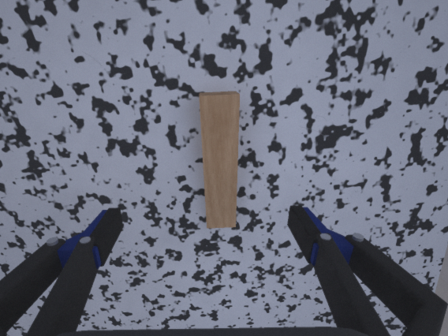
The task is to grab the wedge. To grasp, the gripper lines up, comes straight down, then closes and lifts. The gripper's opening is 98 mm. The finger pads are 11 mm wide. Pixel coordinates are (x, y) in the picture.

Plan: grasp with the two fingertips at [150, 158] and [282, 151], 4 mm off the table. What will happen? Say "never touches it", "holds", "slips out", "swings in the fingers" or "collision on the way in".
holds
